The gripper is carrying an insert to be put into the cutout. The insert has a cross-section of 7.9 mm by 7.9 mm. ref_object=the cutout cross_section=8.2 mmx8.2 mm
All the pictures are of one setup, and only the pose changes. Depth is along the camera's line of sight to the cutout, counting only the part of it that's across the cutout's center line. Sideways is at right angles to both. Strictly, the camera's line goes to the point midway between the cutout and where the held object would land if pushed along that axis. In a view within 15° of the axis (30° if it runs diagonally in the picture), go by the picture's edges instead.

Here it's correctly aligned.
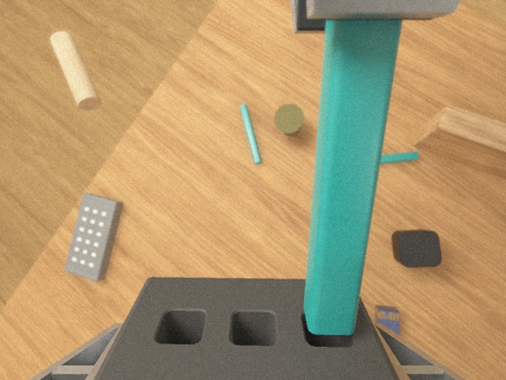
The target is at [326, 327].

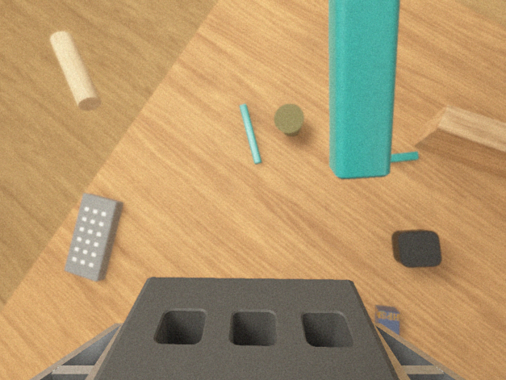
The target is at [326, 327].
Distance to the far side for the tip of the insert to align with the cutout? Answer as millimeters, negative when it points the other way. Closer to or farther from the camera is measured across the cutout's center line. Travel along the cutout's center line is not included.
-3.4
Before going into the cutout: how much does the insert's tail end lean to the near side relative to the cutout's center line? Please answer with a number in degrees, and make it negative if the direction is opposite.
-0.2
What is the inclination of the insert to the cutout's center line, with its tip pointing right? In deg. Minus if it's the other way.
5.6
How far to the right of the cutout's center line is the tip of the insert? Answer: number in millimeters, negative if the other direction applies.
1.9

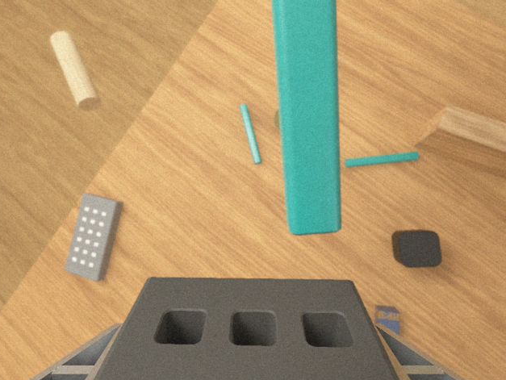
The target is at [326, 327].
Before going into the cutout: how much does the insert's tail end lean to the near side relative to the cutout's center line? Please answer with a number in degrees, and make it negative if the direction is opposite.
-5.0
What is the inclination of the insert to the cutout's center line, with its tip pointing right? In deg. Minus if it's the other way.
7.0
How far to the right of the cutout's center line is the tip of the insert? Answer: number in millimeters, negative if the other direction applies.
-3.9

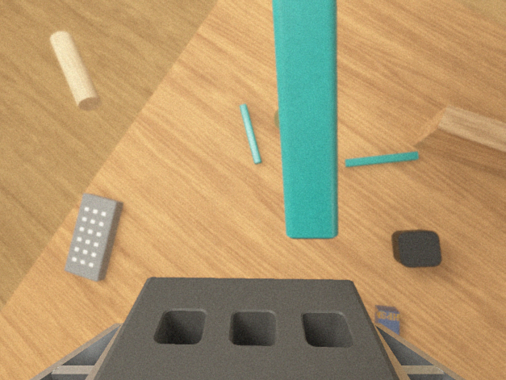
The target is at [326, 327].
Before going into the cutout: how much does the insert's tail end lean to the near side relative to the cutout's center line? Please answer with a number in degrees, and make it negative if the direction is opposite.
-2.2
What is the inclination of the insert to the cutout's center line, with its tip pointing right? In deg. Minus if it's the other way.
6.0
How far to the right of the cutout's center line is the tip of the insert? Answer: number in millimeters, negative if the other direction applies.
-4.0

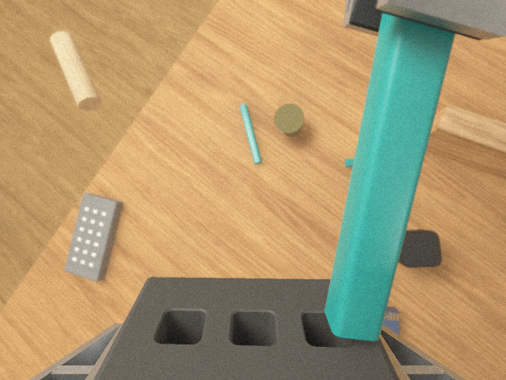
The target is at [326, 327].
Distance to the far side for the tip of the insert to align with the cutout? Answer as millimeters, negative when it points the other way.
0.6
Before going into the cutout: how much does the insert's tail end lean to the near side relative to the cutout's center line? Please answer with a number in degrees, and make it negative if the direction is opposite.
-8.3
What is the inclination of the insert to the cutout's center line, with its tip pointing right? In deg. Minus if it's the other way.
-3.7
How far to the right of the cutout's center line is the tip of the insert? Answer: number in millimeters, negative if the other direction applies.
3.9

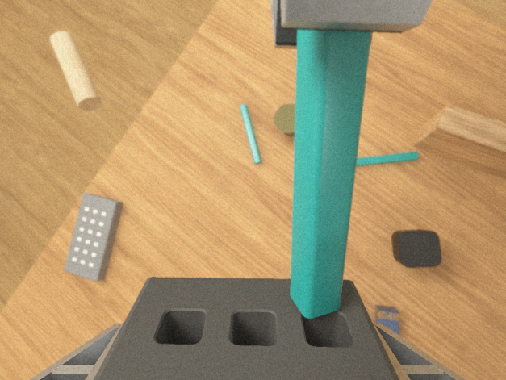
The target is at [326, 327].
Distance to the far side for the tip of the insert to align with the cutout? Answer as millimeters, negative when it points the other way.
-5.7
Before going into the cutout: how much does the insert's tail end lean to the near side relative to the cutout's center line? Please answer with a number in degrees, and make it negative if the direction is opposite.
4.2
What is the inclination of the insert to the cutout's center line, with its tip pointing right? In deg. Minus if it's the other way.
0.8
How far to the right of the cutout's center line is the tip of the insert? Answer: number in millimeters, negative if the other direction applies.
-2.8

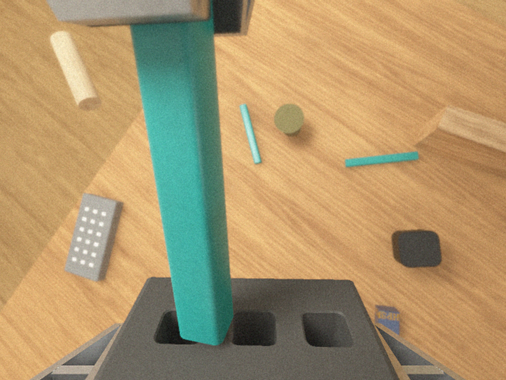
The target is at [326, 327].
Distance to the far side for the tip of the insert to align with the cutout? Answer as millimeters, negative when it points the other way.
2.4
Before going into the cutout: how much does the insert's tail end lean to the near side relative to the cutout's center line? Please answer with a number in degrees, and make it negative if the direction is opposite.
2.9
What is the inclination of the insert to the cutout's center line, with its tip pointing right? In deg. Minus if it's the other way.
1.7
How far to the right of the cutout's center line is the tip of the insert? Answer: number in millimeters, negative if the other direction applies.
-21.4

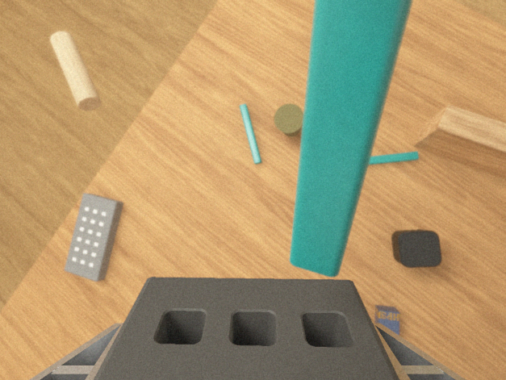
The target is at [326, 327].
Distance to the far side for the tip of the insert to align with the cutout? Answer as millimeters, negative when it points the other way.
1.0
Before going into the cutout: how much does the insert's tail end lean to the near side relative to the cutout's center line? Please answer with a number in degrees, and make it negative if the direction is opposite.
18.3
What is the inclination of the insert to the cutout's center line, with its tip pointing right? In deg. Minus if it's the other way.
-3.9
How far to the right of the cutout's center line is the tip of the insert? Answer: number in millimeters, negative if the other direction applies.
-2.8
